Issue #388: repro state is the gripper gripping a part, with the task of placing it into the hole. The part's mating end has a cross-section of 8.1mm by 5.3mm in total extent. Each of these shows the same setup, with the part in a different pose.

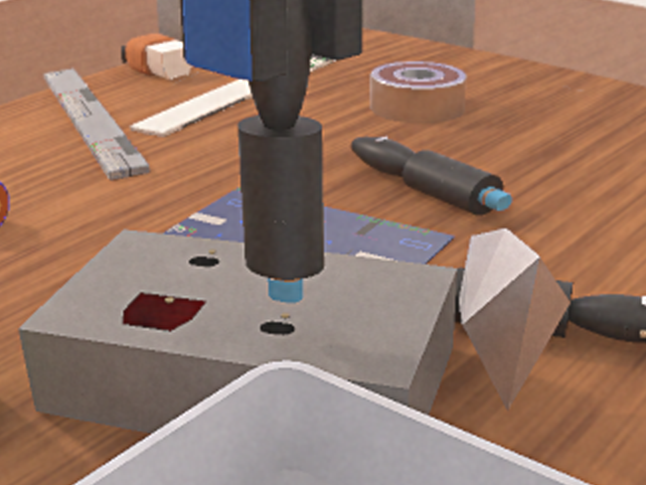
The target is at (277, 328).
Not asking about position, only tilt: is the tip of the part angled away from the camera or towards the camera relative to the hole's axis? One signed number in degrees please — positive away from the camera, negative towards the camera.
0
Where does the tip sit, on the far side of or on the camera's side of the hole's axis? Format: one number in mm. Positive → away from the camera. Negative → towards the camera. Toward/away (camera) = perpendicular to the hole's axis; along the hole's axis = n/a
-1
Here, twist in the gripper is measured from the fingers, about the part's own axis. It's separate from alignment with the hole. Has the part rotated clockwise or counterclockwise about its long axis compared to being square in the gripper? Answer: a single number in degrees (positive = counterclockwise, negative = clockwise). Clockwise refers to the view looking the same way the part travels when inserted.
22
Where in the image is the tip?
(286, 296)
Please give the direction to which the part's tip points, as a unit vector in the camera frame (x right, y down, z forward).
[-0.01, 0.85, 0.53]

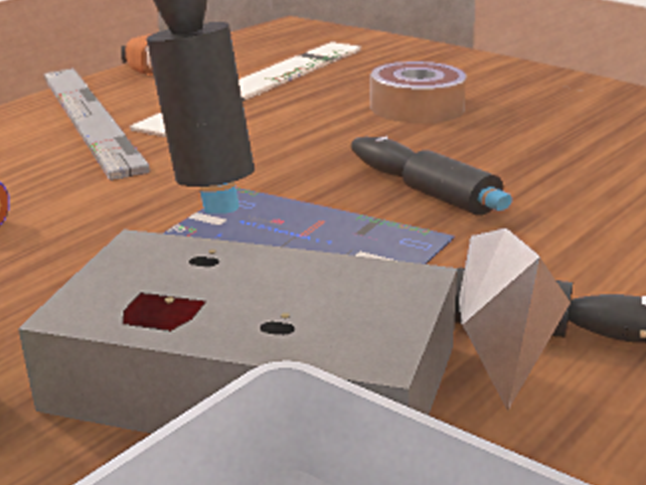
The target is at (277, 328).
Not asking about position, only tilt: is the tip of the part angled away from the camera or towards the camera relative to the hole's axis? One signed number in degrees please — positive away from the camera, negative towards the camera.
-3
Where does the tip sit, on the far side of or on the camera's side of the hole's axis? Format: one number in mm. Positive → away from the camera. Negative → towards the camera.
5
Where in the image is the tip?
(221, 209)
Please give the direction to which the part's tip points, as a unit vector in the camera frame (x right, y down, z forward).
[0.12, 0.86, 0.50]

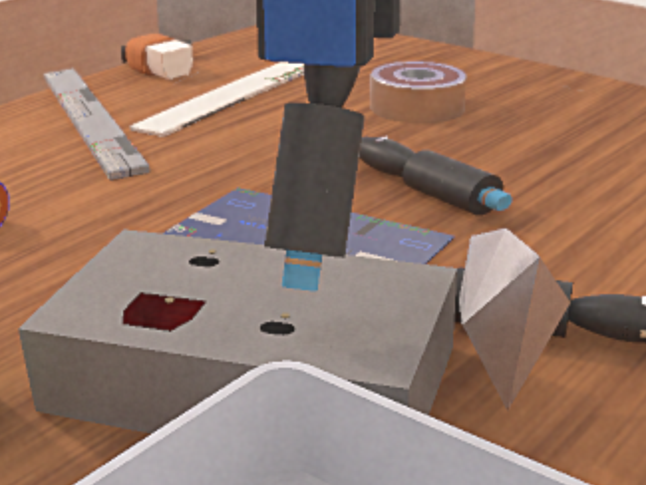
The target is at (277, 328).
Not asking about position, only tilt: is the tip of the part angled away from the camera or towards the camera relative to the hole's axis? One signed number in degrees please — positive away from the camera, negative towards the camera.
-27
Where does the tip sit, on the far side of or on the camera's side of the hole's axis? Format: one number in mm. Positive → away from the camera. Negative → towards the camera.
-2
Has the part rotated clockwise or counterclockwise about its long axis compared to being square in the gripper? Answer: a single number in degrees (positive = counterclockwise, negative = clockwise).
23
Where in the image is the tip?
(299, 289)
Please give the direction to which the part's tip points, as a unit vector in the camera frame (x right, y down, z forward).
[-0.14, 0.99, 0.07]
